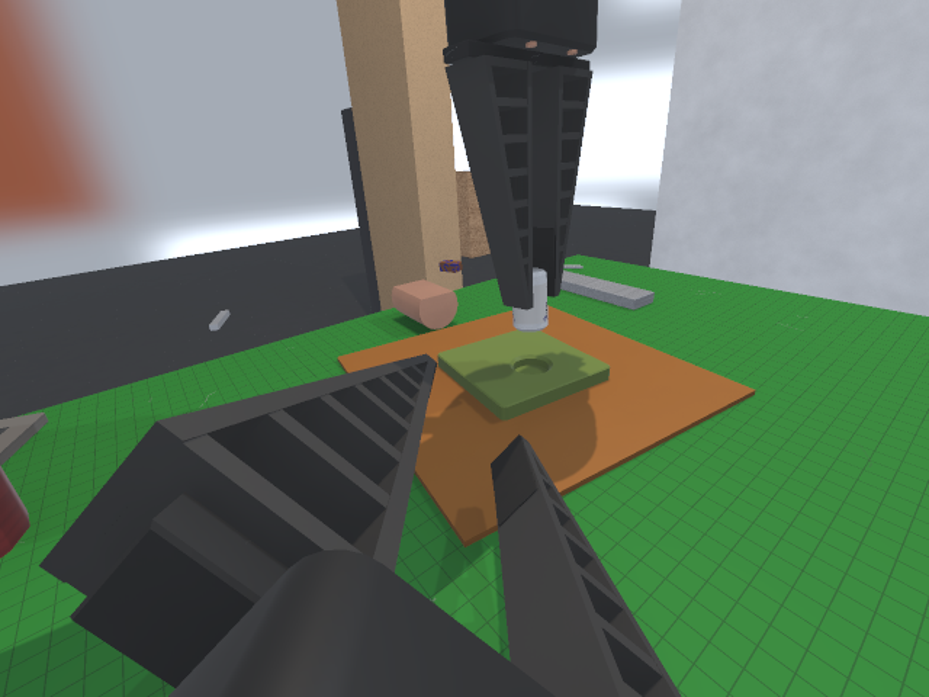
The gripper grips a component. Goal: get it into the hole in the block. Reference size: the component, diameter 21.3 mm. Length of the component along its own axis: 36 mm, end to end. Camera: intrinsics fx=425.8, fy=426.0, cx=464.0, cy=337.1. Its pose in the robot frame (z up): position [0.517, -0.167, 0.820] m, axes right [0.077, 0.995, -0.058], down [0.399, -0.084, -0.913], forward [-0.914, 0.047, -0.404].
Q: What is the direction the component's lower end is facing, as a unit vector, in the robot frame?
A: [0.10, 0.02, -0.99]
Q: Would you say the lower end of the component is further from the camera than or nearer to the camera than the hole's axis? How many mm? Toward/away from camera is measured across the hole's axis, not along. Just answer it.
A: Further, 0.4 mm
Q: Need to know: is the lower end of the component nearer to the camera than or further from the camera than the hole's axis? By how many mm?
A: Further, 0.4 mm
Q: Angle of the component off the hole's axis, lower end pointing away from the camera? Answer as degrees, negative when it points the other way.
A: -5.4
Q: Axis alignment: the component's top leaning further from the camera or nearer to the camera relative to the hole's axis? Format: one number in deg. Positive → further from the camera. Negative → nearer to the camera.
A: 5.4
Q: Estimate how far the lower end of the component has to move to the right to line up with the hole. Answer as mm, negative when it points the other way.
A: 0.5
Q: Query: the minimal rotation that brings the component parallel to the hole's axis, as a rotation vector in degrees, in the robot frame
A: [-1, 6, 0]
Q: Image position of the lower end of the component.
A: (530,327)
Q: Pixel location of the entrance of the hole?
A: (531,363)
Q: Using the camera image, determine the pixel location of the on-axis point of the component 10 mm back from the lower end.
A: (530,312)
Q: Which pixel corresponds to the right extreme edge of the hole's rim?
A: (549,364)
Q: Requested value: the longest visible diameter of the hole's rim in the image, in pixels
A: 37 px
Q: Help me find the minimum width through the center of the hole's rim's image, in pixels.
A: 17 px
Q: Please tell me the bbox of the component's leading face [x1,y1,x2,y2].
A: [516, 323, 544, 332]
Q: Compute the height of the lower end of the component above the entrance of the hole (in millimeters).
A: 25.2 mm
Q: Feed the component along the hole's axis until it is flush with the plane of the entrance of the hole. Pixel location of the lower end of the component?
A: (530,363)
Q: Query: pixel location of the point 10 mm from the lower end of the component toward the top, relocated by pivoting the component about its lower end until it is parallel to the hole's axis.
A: (530,312)
